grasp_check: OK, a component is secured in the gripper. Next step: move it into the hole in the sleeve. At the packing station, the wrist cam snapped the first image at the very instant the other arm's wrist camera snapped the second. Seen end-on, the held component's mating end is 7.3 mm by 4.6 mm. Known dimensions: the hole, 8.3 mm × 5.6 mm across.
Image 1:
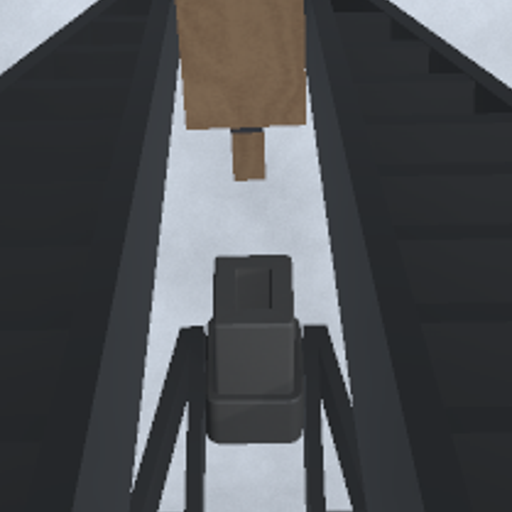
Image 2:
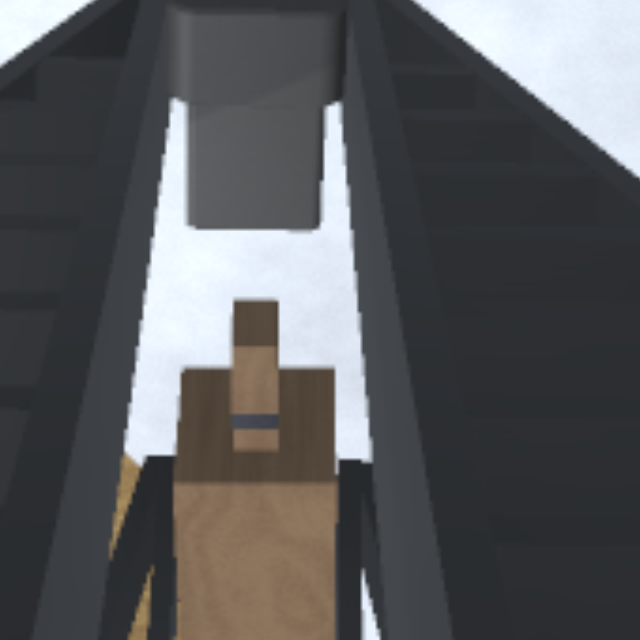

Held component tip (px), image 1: (249, 164)
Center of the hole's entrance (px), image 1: (253, 288)
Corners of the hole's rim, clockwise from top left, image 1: (234, 268), (271, 268), (272, 309), (234, 309)
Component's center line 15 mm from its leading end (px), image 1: (245, 80)
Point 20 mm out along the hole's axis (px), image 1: (252, 185)
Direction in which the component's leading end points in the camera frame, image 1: [0.03, 0.86, 0.50]
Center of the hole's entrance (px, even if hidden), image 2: (254, 182)
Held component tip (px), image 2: (254, 322)
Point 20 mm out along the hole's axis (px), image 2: (250, 347)
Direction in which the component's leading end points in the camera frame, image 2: [0.00, -0.86, -0.51]
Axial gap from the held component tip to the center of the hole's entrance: 20 mm
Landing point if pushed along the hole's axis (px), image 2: (259, 155)
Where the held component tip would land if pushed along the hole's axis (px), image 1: (250, 268)
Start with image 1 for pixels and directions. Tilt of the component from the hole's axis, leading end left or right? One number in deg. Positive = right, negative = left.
2
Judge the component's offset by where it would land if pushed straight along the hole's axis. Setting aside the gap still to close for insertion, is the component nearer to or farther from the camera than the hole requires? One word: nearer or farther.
farther
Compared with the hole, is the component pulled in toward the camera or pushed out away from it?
Pushed out
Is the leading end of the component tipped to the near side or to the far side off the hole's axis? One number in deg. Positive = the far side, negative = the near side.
0
